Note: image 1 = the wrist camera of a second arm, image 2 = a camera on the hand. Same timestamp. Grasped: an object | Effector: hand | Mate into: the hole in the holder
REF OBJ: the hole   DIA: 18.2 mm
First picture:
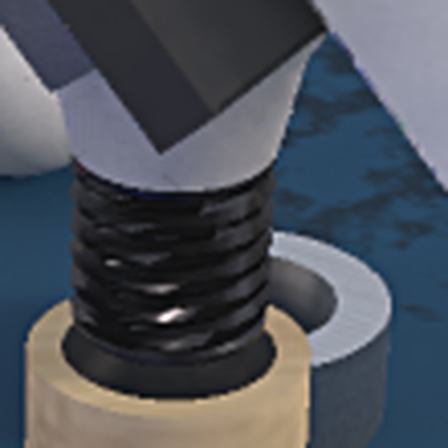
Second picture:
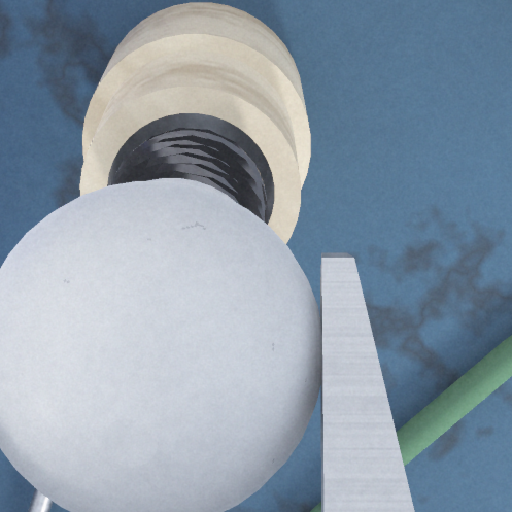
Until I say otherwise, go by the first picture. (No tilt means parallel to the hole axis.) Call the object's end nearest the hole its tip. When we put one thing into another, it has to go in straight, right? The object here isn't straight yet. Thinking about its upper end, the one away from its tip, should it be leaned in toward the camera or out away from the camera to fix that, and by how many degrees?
Out away from the camera, 2.8 degrees.
